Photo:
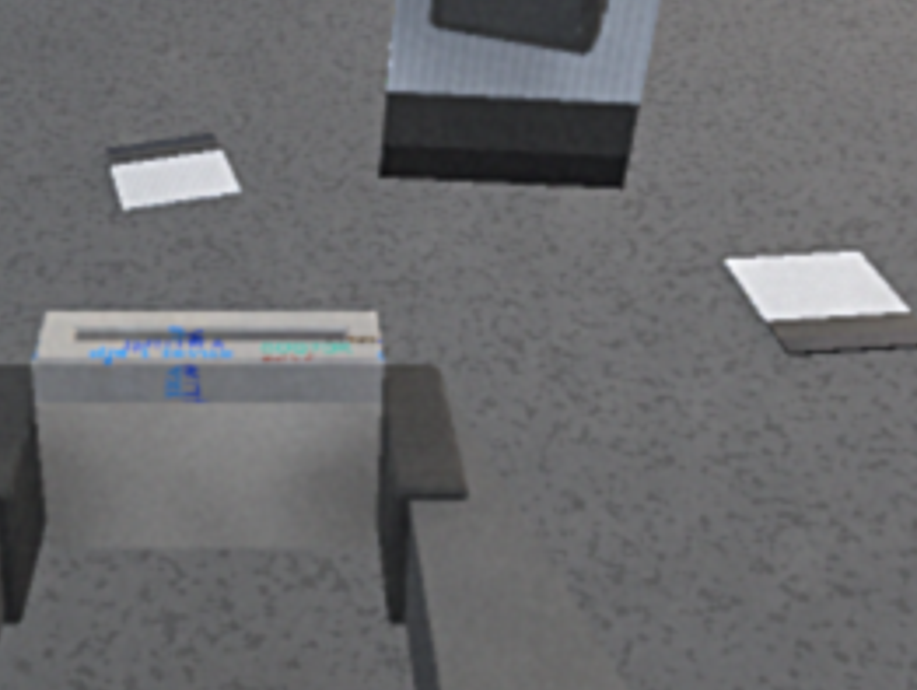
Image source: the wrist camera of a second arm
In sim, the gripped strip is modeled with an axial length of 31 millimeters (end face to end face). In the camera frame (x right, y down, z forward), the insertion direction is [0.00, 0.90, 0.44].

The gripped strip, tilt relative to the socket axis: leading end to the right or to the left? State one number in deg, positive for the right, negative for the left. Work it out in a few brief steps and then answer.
Leading end at (500, 182)
10 mm back along its center line: (513, 95)
If it were straight, that would be at (508, 95)
The difference has a component of 5.3 px to the right
At about 9.9 px/mm, that's 5.3 / 9.9 = 0.5 mm
Its back end leans asin(0.5 / 10) = 3° that way, so its leading end points to the left
Final answer: -3

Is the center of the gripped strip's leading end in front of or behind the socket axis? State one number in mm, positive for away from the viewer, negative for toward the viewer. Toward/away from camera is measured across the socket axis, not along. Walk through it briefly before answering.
Leading end at (500, 182), socket at (209, 333)
Gap along the axis ≈ 10.5 mm
Pushed straight in, it lands at (493, 267)
Its miss has a component of 77.4 px away from the viewer
Scale that way ≈ 5.22 px/mm
Offset = 77.4 / 5.22 = 14.8 mm
Final answer: 14.8

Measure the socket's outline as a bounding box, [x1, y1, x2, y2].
[72, 327, 345, 339]

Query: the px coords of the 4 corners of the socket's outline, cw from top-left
(74, 327), (344, 327), (345, 339), (72, 339)

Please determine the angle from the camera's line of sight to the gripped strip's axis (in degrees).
64

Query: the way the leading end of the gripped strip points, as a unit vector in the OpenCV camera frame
[-0.05, 0.90, 0.44]

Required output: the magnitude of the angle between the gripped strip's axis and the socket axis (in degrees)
3
